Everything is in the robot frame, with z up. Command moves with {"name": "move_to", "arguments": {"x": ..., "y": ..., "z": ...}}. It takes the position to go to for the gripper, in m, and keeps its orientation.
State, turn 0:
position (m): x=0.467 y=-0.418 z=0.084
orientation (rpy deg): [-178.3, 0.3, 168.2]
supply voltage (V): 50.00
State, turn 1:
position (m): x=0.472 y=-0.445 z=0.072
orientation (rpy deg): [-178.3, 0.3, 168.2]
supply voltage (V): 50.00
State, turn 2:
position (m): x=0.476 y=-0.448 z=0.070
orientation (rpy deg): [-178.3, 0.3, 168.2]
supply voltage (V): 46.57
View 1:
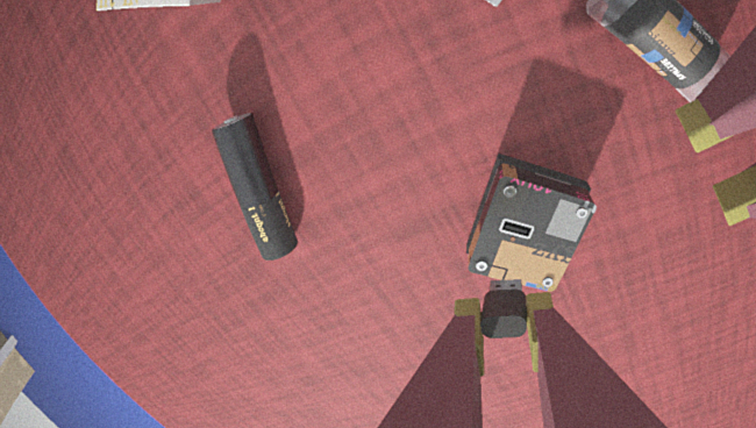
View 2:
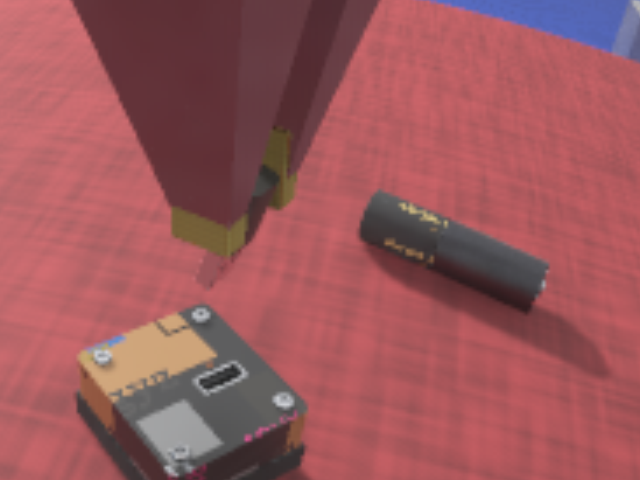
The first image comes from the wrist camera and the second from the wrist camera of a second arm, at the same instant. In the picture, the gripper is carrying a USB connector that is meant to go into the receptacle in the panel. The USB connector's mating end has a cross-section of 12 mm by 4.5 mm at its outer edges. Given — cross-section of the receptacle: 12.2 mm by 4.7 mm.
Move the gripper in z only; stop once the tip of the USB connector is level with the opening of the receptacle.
{"name": "move_to", "arguments": {"x": 0.476, "y": -0.448, "z": 0.044}}

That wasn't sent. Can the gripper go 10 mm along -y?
{"name": "move_to", "arguments": {"x": 0.476, "y": -0.458, "z": 0.070}}

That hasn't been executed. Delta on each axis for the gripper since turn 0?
x=0.009 y=-0.030 z=-0.014
